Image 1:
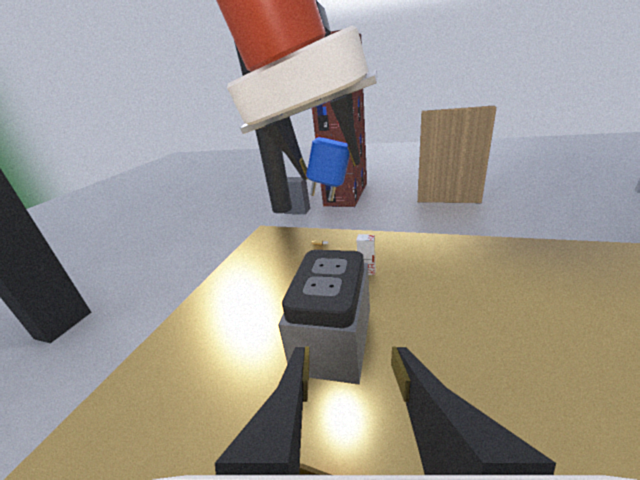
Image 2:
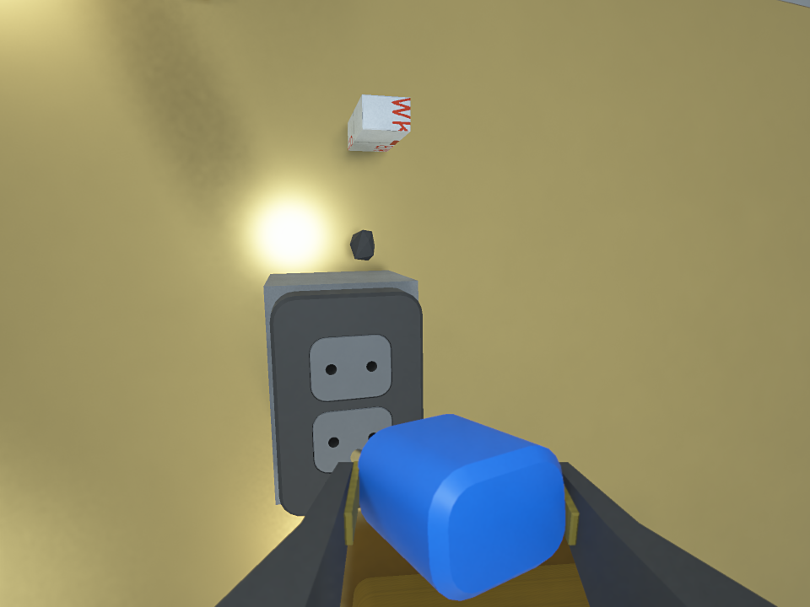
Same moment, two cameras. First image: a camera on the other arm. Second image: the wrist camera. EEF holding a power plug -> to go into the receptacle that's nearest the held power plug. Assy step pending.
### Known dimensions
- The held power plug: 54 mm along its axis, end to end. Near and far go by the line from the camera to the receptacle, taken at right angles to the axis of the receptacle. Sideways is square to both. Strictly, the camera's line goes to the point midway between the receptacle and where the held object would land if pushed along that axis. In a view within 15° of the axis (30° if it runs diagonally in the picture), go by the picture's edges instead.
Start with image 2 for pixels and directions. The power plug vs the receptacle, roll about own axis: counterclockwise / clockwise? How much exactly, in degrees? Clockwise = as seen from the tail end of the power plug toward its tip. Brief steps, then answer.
Across its tip, its midline runs from (385,441) to (386,455)
Matched to the receptacle, that would run from (385,441) to (386,455)
So it's rolled about 0°
Answer: 0°

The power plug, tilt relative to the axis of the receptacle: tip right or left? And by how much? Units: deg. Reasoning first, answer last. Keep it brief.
Tip at (386,448)
50 mm back along its center line: (497,515)
If it were straight, that would be at (436,561)
The difference has a component of 75.7 px right
At about 5.03 px/mm, that's 75.7 / 5.03 = 15.0 mm
Its tail end leans asin(15.0 / 50) = 17° that way, so its tip points left
Answer: 17° left

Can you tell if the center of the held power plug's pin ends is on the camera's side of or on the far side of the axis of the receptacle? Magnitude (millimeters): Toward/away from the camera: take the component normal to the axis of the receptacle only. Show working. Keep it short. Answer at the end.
Image 2: tip at (386,448), receptacle at (351,368)
Image 1: tip at (321,198), receptacle at (329,265)
Let g be the gap along the axis, d the offset away from image 2's camera, and s the offset to the right in image 2
s ≈ -0.6 mm
In image 2 it looks 26.1 mm out along the axis: 0.3 g + 0.95 d = 26.1
In image 1 it looks 66.8 mm out along the axis: 0.83 g - 0.56 d + 0.06 s = 66.8
Solving: g = 81.7 mm, d = 1.7 mm
Answer: 1.7 mm to the far side

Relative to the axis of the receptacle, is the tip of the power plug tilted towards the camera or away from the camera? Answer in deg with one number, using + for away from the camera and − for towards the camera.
0

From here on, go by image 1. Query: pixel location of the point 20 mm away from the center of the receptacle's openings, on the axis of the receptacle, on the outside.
(327,250)

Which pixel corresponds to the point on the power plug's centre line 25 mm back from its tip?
(326,173)

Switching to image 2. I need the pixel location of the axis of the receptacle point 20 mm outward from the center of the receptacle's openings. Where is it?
(357,380)

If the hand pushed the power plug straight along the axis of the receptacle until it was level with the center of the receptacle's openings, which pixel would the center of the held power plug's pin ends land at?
(351,371)

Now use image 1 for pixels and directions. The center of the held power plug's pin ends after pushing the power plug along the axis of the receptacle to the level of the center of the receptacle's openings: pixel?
(329,266)

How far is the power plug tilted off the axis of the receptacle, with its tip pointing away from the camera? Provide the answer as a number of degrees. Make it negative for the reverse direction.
-2
